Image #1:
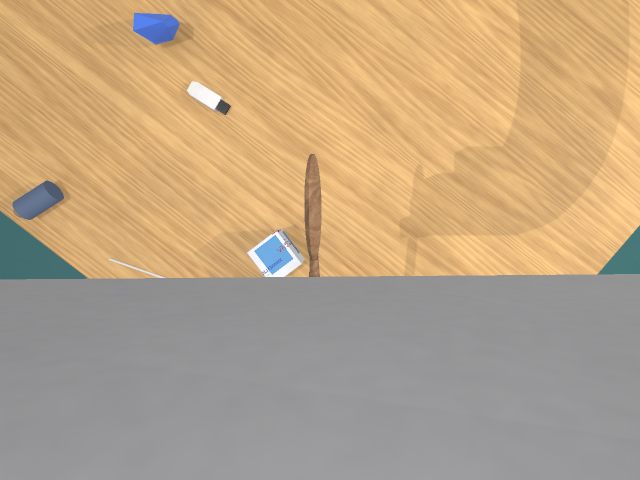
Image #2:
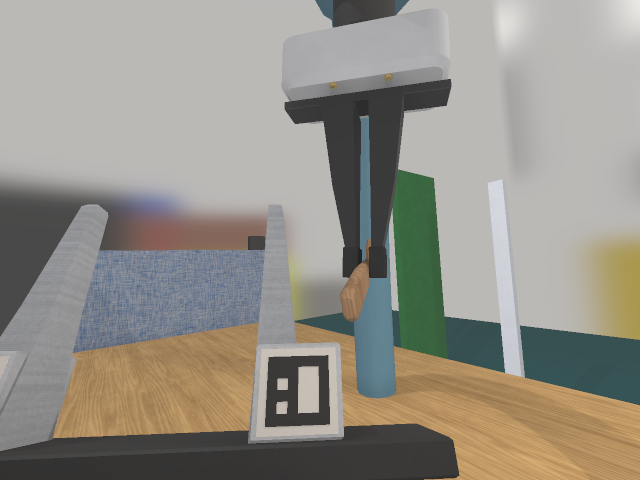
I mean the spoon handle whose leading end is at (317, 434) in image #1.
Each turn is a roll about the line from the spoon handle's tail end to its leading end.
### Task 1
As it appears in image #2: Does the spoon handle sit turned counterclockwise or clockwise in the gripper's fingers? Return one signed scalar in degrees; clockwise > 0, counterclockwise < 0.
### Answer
-6.2
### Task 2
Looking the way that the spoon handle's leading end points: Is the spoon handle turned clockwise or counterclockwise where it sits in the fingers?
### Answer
clockwise
